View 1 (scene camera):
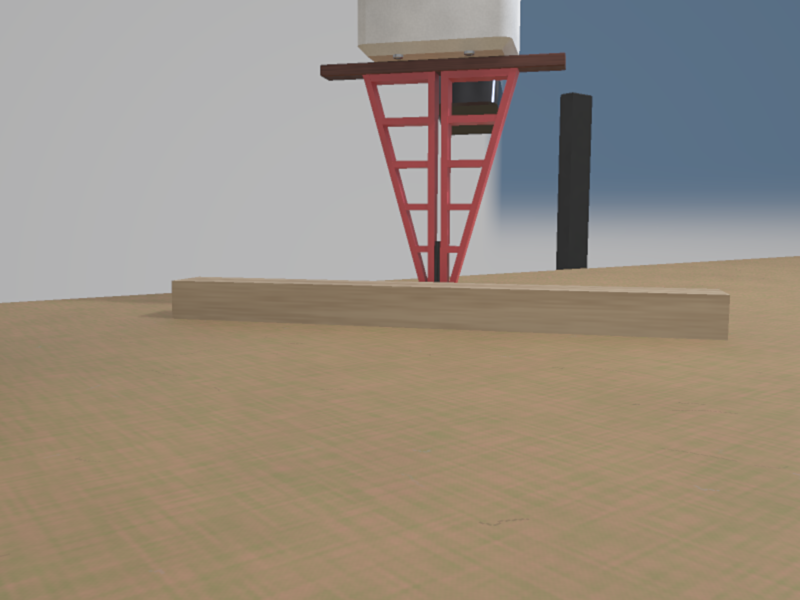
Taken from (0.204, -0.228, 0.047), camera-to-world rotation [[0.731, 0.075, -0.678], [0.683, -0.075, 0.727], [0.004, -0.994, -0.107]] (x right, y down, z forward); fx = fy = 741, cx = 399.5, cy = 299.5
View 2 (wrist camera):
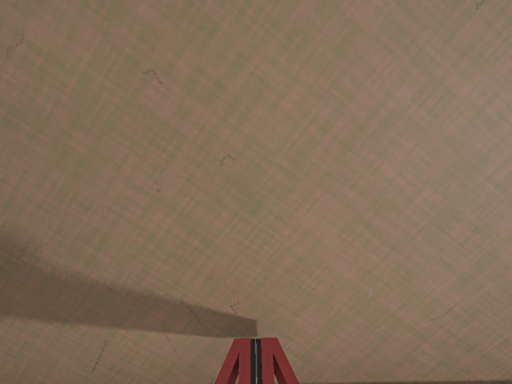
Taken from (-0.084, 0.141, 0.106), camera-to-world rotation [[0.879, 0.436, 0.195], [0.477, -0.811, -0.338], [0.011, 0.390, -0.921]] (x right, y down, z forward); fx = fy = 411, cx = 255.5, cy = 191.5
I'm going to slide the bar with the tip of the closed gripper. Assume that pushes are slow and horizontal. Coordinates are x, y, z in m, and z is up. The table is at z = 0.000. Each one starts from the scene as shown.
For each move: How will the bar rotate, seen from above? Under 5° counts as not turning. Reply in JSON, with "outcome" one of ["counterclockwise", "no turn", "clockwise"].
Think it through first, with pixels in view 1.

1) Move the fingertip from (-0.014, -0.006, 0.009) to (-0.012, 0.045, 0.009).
Center of mass: (431, 304)
Path: (382, 311) to (460, 302)
Looking along the push, its line passes 0.002 m right of the center of mass.
That leaves almost no lever to turn it.
Answer: {"outcome": "no turn"}

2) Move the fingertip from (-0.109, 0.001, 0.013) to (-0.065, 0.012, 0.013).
Center of mass: (431, 304)
Path: (261, 286) to (333, 290)
Looking along the push, its line passes 0.002 m right of the center of mass.
That leaves almost no lever to turn it.
Answer: {"outcome": "no turn"}

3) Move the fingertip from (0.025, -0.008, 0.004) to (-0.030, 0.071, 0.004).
Center of mass: (431, 304)
Path: (450, 332) to (465, 305)
Looking along the push, its line passes 0.013 m right of the center of mass.
Pushing on the right turns it counterclockwise.
Answer: {"outcome": "counterclockwise"}

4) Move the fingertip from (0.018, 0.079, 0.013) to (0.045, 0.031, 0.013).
Center of mass: (431, 304)
Path: (555, 293) to (550, 306)
Looking along the push, its line passes 0.054 m left of the center of mass.
Pushing on the left turns it clockwise.
Answer: {"outcome": "clockwise"}

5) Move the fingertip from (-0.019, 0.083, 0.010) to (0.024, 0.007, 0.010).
Center of mass: (431, 304)
Path: (497, 293) to (472, 313)
Looking along the push, its line passes 0.024 m left of the center of mass.
Pushing on the left turns it clockwise.
Answer: {"outcome": "clockwise"}

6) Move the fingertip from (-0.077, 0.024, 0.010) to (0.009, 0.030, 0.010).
Center of mass: (431, 304)
Path: (335, 294) to (477, 307)
Looking along the push, its line passes 0.002 m left of the center of mass.
That leaves almost no lever to turn it.
Answer: {"outcome": "no turn"}
